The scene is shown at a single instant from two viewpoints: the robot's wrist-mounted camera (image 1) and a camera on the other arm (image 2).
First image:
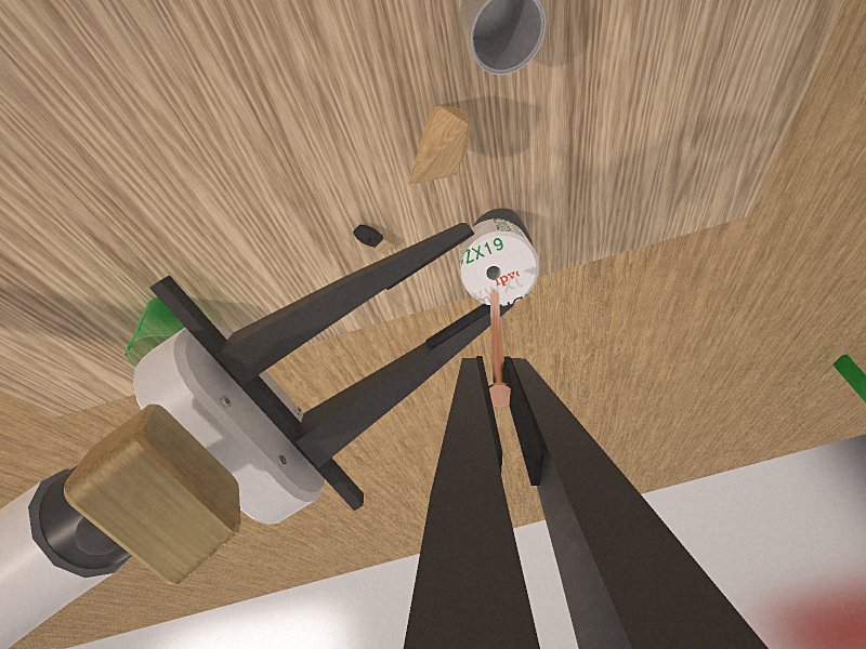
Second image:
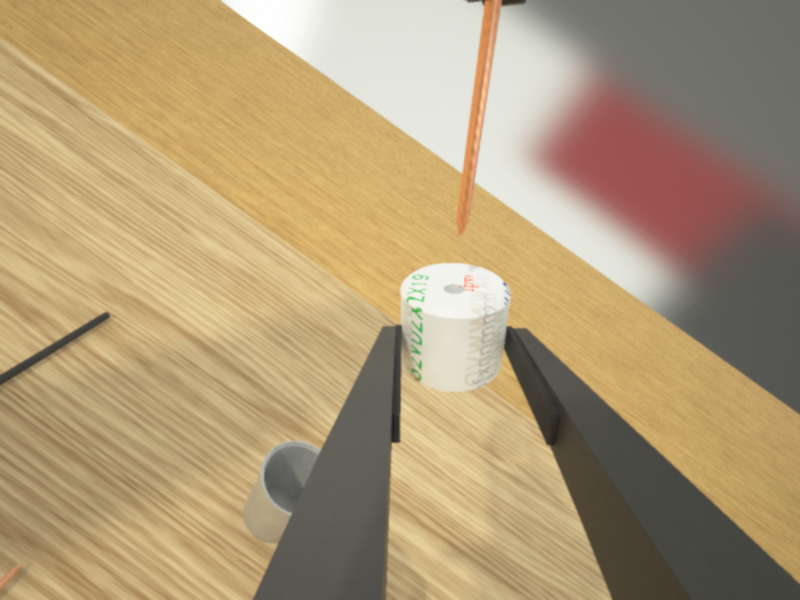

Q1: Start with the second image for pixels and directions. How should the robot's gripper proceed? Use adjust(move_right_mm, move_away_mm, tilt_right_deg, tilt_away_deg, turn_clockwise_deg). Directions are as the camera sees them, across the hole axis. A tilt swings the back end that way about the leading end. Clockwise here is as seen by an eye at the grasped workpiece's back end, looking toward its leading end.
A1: adjust(-0.7, 1.6, -4, 6, 0)
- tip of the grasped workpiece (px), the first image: [494, 289]
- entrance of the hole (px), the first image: [493, 272]
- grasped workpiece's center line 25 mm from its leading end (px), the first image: [495, 322]
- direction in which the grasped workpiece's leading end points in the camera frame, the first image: [0.09, -0.49, 0.87]
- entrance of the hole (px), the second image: [454, 289]
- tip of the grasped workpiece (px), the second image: [459, 237]
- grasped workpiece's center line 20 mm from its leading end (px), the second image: [471, 158]
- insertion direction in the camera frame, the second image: [0.01, 0.86, 0.50]
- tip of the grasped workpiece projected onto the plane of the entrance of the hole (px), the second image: [456, 292]
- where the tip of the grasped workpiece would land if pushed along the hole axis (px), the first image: [490, 276]

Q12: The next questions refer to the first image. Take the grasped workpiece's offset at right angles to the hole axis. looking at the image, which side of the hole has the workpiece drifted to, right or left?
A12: left

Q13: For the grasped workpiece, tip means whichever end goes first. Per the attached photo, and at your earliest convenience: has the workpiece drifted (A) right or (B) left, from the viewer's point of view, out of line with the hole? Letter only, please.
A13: B
